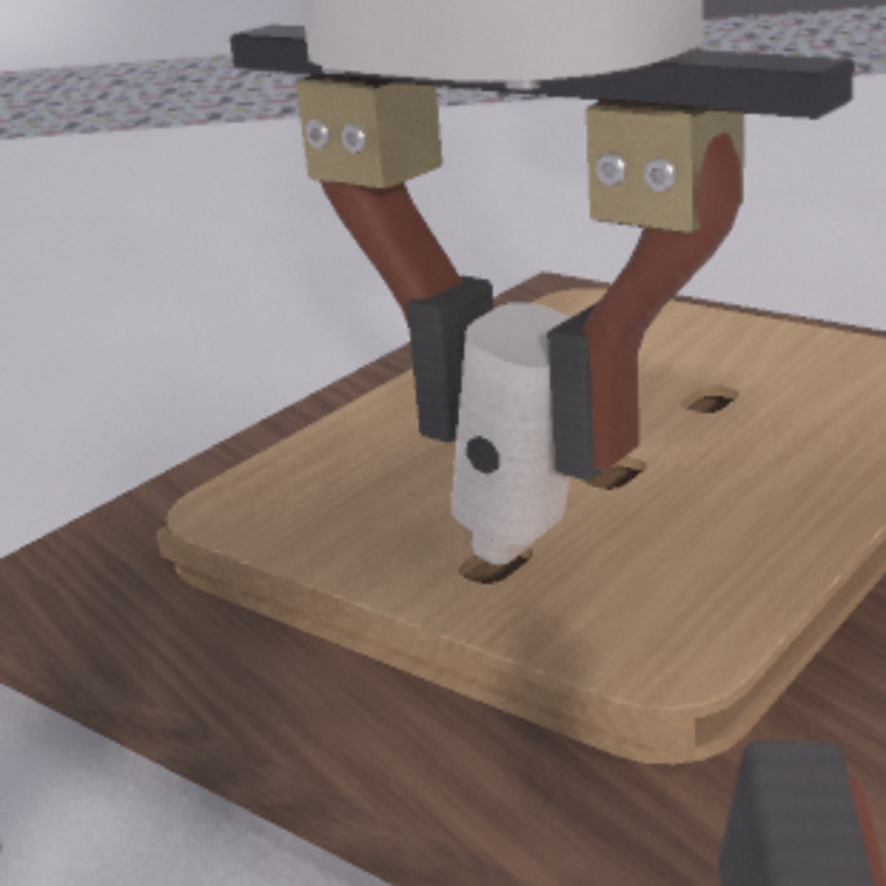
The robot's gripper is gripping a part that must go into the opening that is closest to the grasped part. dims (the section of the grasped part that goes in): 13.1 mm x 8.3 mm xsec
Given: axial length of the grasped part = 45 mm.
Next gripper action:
Tilt the part's tail end 8.5° left and 9.2° to the far side, pivoting on its leading end. Shift the part 0.18 cm left. Then slide it straight in.

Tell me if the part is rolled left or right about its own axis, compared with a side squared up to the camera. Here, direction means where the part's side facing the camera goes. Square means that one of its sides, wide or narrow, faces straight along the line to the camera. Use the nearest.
left
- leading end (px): (504, 543)
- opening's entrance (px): (495, 561)
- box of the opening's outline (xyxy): [458, 541, 533, 583]
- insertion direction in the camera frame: [0.07, 0.90, 0.44]
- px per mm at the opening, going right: 5.4
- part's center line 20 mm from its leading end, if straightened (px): (497, 445)
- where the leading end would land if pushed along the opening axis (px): (505, 561)
